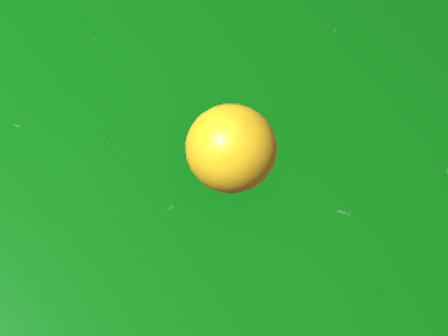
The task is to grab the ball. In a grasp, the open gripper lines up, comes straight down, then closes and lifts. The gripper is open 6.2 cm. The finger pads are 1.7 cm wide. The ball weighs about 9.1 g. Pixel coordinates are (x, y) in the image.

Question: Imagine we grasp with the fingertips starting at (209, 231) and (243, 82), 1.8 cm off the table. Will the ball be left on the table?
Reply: No
